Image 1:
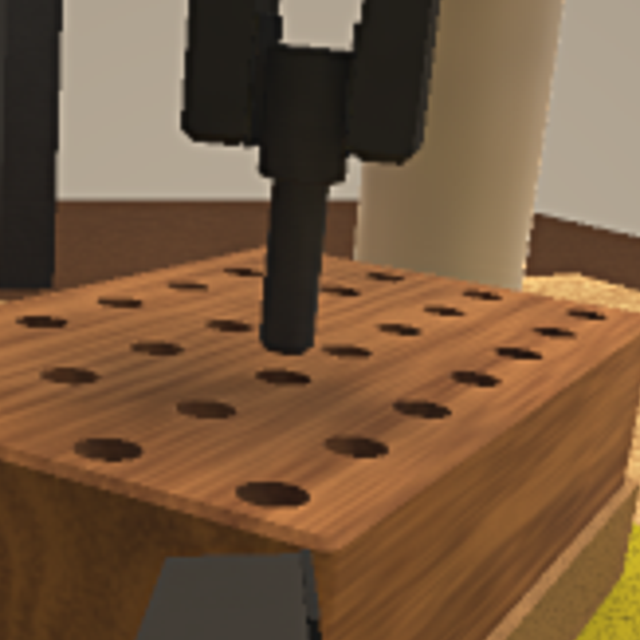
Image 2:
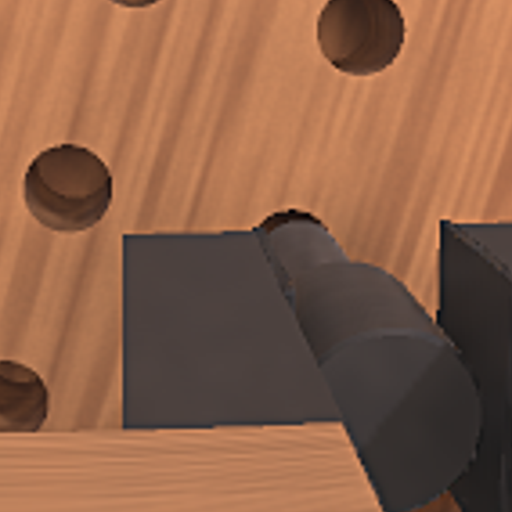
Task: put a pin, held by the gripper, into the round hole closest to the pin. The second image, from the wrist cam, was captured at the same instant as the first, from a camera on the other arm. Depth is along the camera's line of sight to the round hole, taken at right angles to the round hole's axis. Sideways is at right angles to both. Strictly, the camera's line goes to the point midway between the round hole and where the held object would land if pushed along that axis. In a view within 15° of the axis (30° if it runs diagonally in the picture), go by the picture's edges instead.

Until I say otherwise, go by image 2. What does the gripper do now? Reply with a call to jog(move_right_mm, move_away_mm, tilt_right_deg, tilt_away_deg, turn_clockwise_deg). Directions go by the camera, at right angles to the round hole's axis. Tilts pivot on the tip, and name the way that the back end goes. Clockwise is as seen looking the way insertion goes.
jog(-0.1, 0.2, 0, 0, 0)
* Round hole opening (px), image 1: x=282, y=377
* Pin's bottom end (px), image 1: x=285, y=350
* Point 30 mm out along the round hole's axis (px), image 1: x=297, y=220
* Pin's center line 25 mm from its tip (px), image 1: x=297, y=218
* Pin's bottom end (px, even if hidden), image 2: x=296, y=261
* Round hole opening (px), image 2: x=290, y=253
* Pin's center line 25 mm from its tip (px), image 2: x=329, y=320
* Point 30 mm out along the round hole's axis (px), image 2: x=328, y=320
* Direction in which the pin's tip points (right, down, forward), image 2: [-0.02, -0.15, 0.99]
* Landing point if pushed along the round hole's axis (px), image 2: x=290, y=251
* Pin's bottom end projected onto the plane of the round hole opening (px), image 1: x=283, y=377
